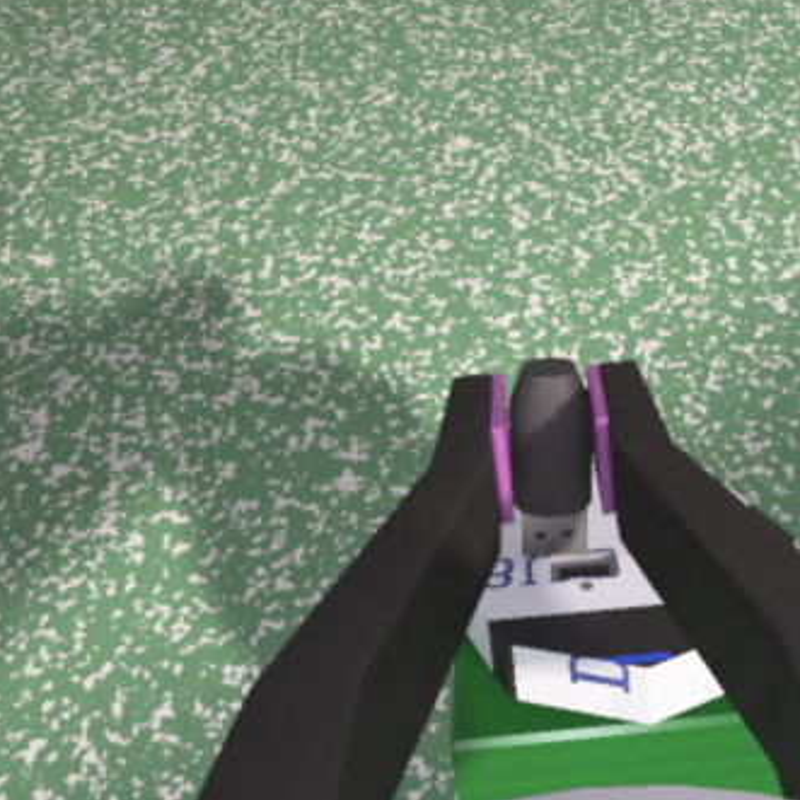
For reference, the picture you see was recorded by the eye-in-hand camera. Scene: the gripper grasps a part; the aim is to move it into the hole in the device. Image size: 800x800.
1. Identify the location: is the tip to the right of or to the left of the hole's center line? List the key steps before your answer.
Tip at [554, 546], hole at [584, 565]
Gap along the axis ≈ 3.3 mm
Pushed straight in, it lands at [555, 561]
Its miss has a component of 28.0 px to the left
Scale that way ≈ 5.77 px/mm
Offset = 28.0 / 5.77 = 4.9 mm
Answer: Left

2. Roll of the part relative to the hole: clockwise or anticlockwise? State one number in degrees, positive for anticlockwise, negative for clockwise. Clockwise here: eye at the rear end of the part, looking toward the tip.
-1

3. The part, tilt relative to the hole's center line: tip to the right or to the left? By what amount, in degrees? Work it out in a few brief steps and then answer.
Tip at [554, 546]
30 mm back along its center line: [549, 387]
If it were straight, that would be at [541, 389]
The difference has a component of 8.0 px to the right
At about 6.23 px/mm, that's 8.0 / 6.23 = 1.3 mm
Its rear end leans asin(1.3 / 30) = 2° that way, so its tip points to the left
Answer: Left, 2°

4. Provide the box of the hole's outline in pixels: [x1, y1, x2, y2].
[548, 550, 620, 580]

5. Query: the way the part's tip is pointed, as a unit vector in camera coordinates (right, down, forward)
[0.02, 0.91, 0.42]

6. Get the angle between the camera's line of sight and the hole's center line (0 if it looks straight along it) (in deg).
55°

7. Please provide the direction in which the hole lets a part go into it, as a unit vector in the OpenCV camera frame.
[0.06, 0.90, 0.44]

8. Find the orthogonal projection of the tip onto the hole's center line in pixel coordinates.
[582, 549]
